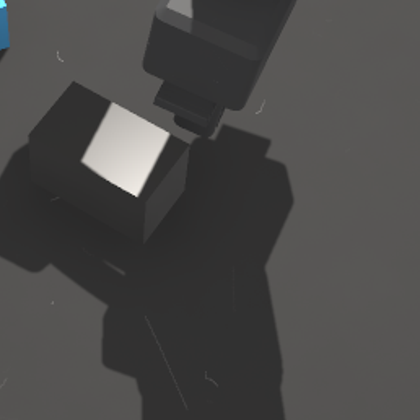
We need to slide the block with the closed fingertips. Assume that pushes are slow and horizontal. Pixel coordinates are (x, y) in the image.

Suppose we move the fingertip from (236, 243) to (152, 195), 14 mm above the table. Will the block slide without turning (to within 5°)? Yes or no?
Yes
